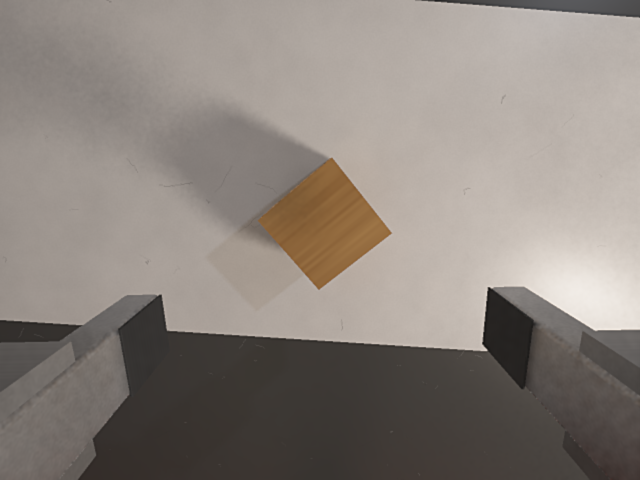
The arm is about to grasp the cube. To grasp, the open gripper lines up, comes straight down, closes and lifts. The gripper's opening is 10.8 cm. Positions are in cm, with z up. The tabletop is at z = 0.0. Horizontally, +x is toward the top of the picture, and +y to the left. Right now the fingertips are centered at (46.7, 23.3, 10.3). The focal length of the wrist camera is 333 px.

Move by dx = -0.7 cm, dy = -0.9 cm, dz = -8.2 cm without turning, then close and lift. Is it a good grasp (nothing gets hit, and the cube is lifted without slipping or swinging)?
No

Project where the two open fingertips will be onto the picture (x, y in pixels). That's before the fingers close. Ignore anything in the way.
(245, 267) and (430, 263)

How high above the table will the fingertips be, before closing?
2.1 cm

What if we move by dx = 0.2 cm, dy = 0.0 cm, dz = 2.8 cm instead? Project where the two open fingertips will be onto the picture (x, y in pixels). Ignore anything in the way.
(115, 366) and (538, 358)

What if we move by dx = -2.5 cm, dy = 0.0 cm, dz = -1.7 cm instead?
(191, 359) and (457, 353)

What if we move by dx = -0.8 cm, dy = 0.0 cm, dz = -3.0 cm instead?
(199, 308) and (449, 303)

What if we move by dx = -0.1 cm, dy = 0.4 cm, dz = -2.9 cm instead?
(189, 292) and (443, 286)

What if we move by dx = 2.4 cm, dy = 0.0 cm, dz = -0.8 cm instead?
(168, 248) and (481, 241)

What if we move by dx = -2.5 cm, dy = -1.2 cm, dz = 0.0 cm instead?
(208, 386) and (511, 380)

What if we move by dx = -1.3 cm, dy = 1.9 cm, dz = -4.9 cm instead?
(174, 300) and (393, 295)
